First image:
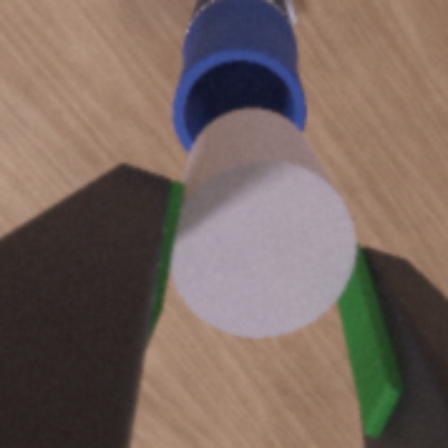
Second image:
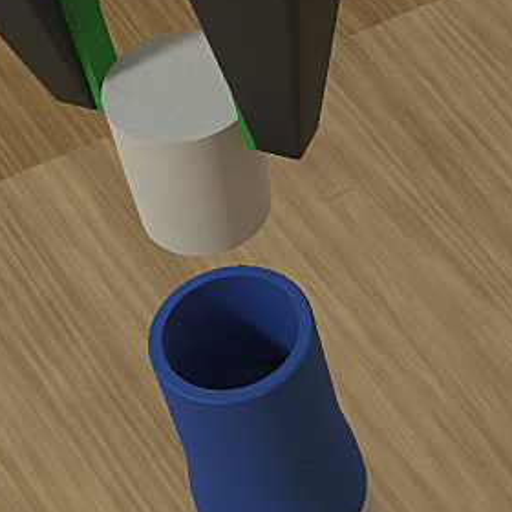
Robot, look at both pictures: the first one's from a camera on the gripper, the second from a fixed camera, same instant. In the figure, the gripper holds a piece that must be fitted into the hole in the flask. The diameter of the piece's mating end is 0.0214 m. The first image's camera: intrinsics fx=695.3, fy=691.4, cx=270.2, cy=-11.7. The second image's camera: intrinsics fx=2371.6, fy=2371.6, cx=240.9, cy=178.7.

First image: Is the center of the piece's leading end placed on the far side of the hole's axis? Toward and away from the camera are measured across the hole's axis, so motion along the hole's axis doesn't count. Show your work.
The first image: leading end at (250, 169), hole at (239, 113)
The second image: leading end at (206, 205), hole at (230, 331)
Let g be the gap along the axis, d the offset away from the first image's camera, and s the offset to the right in the first image
s ≈ 1.9 mm
In the first image it looks 8.6 mm out along the axis: 0.35 g + 0.93 d - 0.02 s = 8.6
In the second image it looks 19.0 mm out along the axis: 0.61 g - 0.75 d - 0.25 s = 19.0
Solving: g = 29.6 mm, d = -1.9 mm
Answer: No
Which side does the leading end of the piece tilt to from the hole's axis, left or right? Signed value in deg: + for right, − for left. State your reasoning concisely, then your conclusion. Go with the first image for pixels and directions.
Leading end at (250, 169)
20 mm back along its center line: (260, 228)
If it were straight, that would be at (252, 237)
The difference has a component of 7.6 px right
At about 7.78 px/mm, that's 7.6 / 7.78 = 1.0 mm
Its back end leans asin(1.0 / 20) = 3° that way, so its leading end points left
Answer: -3
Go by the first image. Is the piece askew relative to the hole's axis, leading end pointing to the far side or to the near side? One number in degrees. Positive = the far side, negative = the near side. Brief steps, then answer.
If it were straight, the piece would be seen about 25° from end-on
It's seen about 22° from end-on
Its back end leans 25 - 22 = 3° to the near side, so its leading end points to the far side
Answer: 3
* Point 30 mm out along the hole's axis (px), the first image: (238, 182)
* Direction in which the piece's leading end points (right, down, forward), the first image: [-0.09, -0.13, 0.99]
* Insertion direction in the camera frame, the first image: [-0.04, -0.18, 0.98]
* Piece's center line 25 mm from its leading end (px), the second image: (180, 88)
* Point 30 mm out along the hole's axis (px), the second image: (192, 215)
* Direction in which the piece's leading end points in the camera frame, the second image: [0.13, 0.67, 0.73]
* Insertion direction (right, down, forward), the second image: [0.18, 0.63, 0.76]
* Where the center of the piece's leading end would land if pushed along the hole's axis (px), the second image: (242, 321)
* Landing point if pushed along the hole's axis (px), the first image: (249, 104)
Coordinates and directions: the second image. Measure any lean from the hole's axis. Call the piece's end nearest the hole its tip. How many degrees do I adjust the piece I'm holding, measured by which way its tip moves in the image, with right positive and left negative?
4°
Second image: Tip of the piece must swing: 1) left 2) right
2
